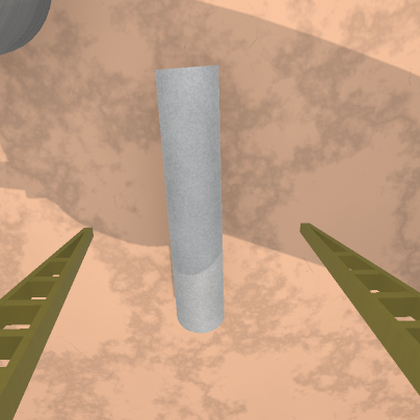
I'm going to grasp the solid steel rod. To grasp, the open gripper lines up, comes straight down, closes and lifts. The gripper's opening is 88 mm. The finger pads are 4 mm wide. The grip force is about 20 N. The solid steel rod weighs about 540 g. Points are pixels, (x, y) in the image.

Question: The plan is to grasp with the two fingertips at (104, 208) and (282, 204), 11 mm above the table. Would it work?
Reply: Yes
